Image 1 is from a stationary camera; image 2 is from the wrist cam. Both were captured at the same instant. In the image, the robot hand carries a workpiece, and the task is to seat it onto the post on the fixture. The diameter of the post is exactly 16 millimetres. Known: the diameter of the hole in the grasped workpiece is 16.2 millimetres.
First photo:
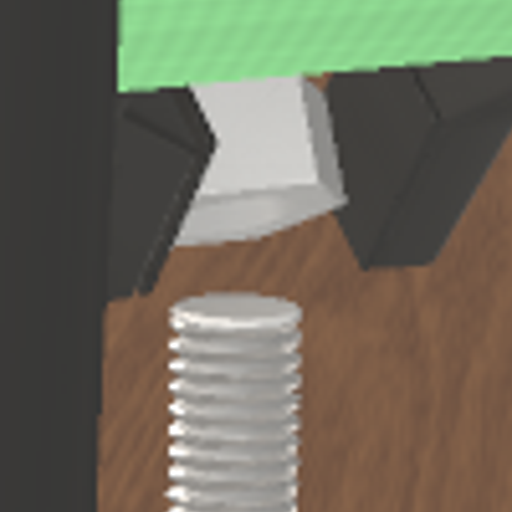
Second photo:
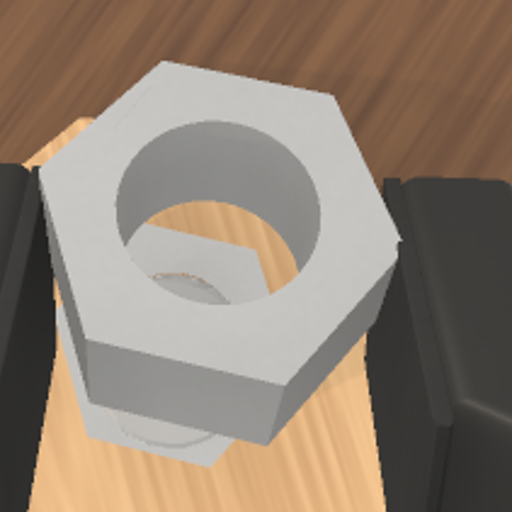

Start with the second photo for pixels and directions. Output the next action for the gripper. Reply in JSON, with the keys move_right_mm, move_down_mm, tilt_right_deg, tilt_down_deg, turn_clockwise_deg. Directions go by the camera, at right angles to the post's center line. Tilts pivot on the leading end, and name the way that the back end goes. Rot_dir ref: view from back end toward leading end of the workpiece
{"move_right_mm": -3.2, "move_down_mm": 7.4, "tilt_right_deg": -2, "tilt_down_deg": 26, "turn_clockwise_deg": 0}
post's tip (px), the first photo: (236, 306)
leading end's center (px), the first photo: (229, 216)
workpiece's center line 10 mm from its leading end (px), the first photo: (215, 136)
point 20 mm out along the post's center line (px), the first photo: (239, 139)
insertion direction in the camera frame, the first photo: [-0.02, 0.99, 0.11]
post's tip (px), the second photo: (172, 362)
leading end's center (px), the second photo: (208, 283)
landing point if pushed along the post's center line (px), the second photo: (205, 281)
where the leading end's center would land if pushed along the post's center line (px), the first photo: (228, 293)
